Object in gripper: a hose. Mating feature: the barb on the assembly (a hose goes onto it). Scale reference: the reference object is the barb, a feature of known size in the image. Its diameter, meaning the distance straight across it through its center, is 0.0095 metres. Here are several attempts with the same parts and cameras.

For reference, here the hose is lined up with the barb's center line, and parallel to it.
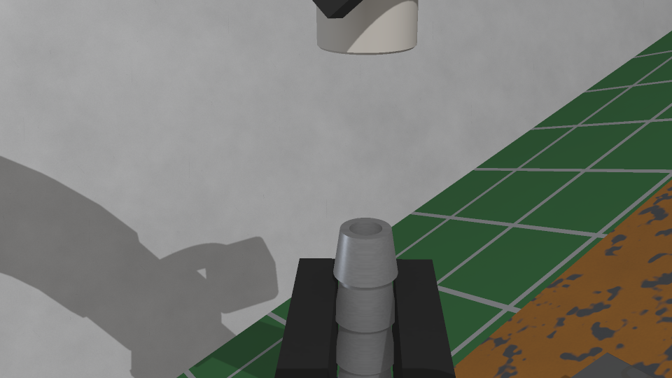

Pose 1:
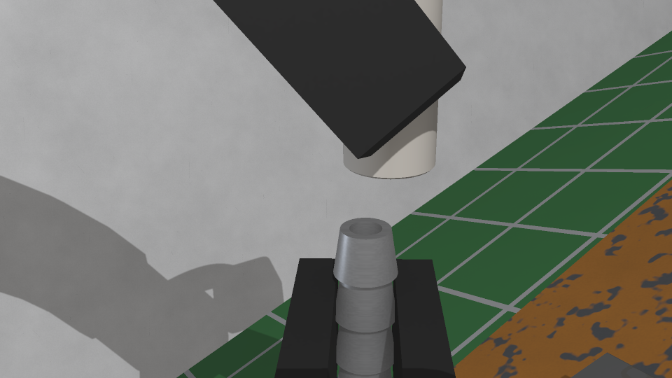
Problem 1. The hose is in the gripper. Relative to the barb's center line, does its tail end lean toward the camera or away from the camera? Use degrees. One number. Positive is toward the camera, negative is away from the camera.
0
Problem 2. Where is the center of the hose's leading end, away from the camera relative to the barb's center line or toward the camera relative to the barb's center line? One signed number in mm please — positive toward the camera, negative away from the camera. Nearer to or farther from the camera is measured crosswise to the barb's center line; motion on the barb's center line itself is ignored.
-2

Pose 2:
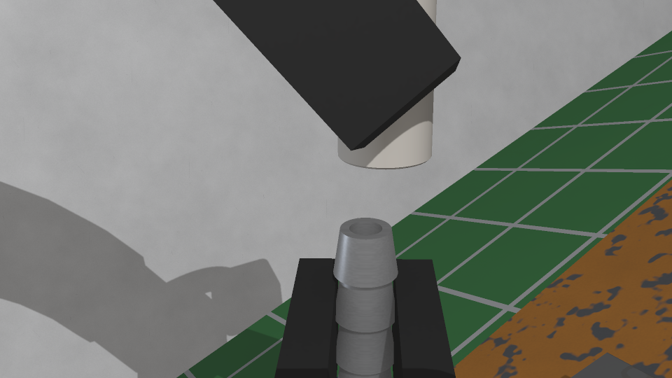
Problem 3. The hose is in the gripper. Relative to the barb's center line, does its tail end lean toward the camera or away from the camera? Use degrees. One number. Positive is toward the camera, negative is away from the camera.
-3
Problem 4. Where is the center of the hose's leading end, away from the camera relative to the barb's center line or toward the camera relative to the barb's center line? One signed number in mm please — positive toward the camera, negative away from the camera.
-1

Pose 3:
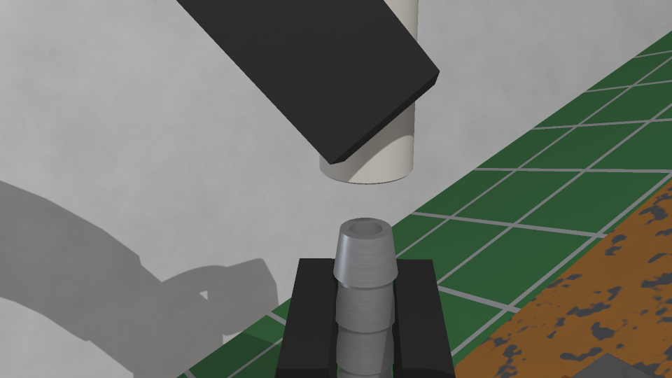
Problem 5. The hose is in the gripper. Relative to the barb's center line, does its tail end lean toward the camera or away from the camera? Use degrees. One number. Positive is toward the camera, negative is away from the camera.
0
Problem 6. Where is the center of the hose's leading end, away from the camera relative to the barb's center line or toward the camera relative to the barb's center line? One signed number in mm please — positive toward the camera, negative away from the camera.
0

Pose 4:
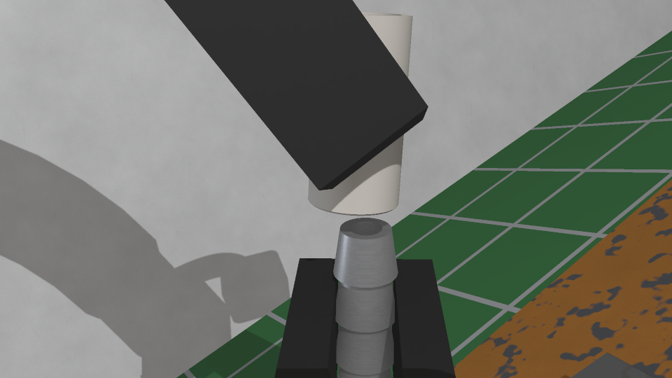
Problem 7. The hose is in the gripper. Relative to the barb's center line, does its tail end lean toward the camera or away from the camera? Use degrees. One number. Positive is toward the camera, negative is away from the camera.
-6
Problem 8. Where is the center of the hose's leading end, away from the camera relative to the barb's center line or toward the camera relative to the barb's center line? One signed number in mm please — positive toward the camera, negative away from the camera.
-1
